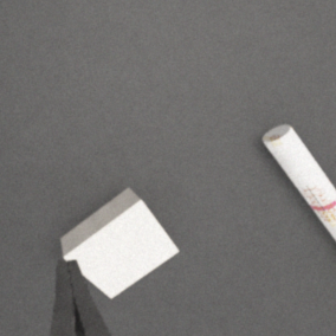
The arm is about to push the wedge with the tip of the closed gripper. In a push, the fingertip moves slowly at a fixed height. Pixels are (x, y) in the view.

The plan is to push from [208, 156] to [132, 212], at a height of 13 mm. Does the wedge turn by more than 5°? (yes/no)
yes

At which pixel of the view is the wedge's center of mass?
[115, 241]

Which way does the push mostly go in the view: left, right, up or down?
left
